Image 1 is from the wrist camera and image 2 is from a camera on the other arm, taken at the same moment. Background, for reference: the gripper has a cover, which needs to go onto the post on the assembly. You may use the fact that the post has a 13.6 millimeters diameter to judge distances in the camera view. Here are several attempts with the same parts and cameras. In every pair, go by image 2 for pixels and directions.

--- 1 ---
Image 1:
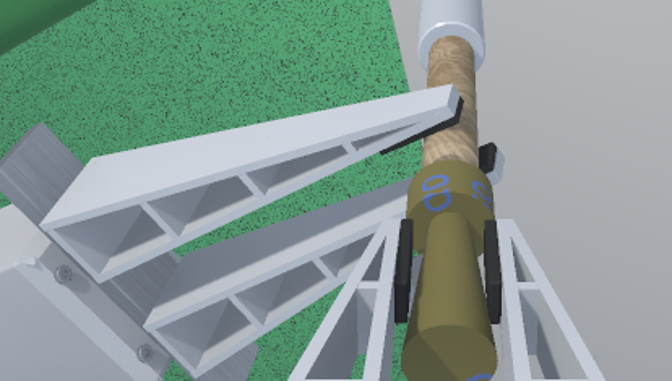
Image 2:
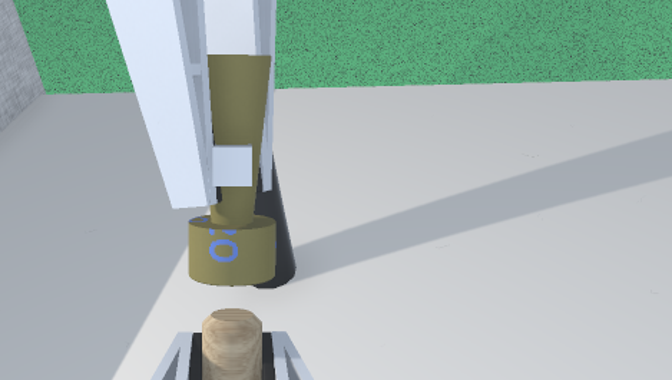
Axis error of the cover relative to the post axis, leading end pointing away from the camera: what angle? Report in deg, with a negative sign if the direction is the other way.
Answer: 0.0
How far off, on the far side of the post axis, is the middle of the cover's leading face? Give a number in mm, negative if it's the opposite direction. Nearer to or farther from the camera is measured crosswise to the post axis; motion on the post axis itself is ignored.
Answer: 0.0
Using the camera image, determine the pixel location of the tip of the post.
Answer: (232,314)
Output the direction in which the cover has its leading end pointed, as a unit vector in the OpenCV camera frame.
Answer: [0.00, 0.99, 0.12]

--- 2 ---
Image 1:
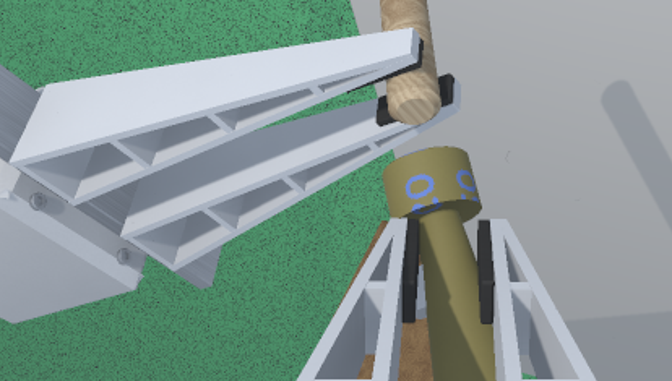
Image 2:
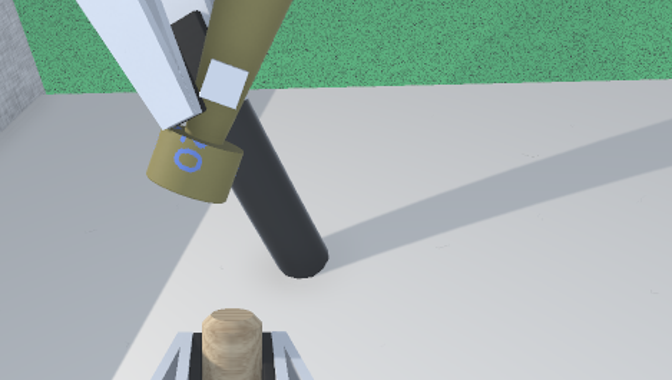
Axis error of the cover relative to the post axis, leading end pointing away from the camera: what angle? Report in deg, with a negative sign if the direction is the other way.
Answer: 3.2
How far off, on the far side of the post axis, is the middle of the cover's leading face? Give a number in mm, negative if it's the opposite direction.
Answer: 6.6
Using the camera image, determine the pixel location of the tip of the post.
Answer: (232,314)
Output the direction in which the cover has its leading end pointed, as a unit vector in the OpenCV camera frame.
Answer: [-0.34, 0.93, 0.15]

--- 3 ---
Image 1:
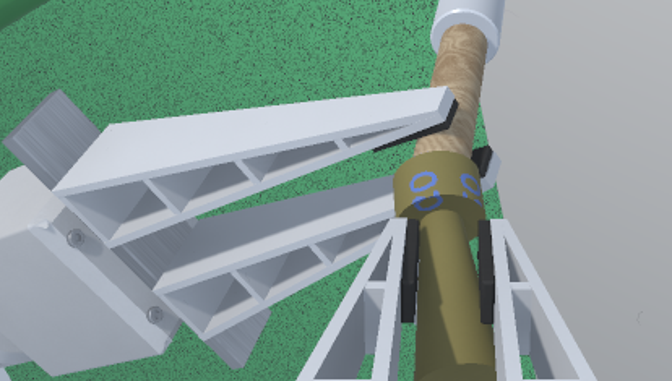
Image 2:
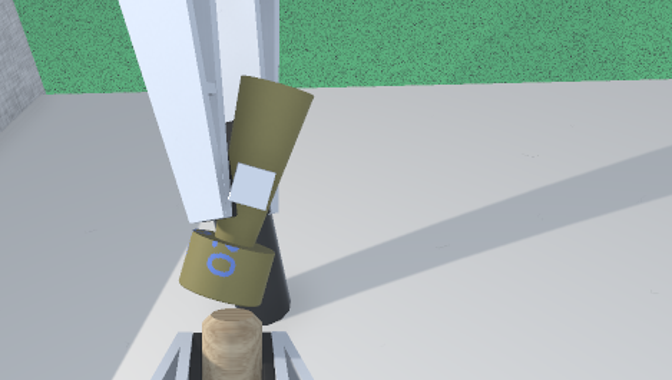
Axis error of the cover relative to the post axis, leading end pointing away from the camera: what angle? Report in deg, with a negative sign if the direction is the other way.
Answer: -4.9
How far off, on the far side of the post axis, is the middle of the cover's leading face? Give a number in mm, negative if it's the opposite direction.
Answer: 1.9
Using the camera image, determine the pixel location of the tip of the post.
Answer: (232,314)
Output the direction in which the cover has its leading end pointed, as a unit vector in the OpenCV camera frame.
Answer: [-0.27, 0.96, 0.02]

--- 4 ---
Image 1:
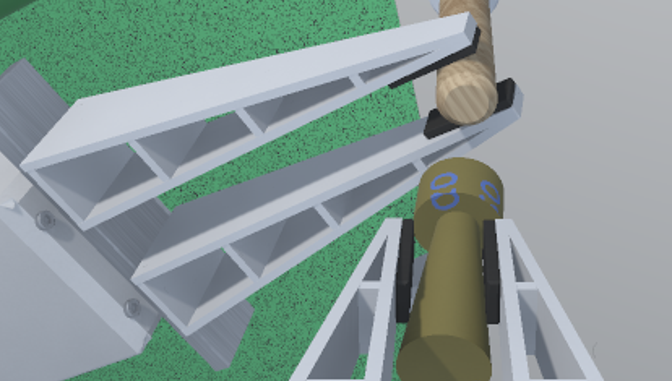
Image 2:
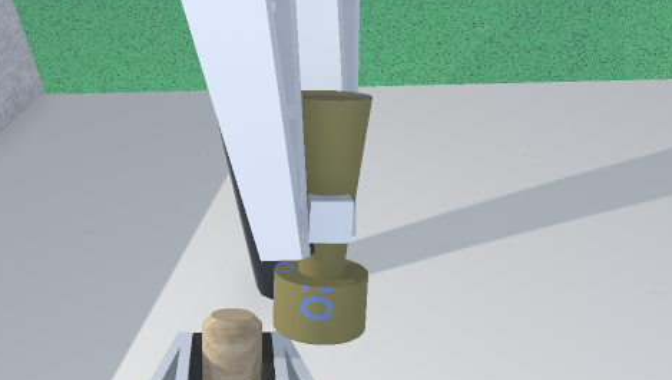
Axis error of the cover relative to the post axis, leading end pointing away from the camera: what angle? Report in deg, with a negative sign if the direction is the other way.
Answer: 5.2
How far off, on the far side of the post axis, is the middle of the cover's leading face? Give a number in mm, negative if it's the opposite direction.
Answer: -11.2
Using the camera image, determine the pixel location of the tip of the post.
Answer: (232,314)
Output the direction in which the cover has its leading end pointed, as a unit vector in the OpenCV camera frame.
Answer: [-0.02, 0.98, 0.21]

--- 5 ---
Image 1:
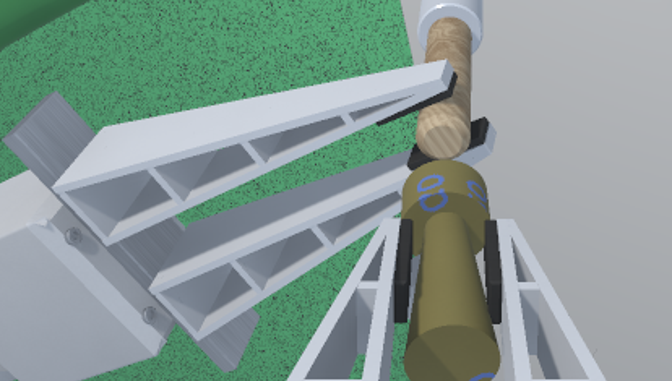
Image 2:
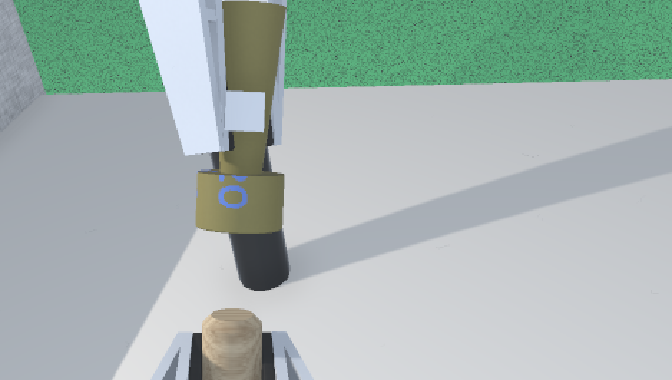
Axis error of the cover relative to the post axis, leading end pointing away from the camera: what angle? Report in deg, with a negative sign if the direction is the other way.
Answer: -3.0
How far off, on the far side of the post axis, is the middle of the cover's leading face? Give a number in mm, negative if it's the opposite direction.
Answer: 0.4
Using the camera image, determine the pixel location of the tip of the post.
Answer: (232,314)
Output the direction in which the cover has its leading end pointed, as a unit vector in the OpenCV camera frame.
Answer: [-0.04, 1.00, 0.07]

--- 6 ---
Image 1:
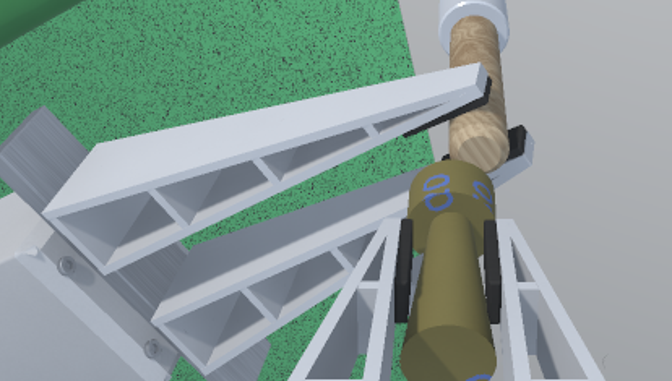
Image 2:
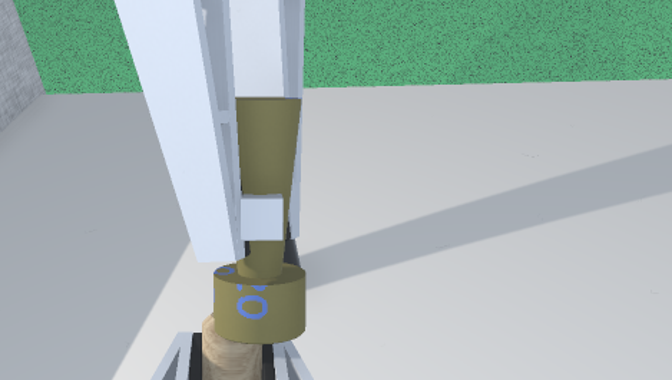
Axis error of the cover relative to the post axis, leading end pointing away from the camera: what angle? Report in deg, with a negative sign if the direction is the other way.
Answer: 0.6
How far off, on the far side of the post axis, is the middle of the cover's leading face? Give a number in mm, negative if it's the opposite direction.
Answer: -10.6
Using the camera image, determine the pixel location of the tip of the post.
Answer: (232,314)
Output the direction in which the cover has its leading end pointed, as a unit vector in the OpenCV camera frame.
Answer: [0.00, 0.99, 0.13]
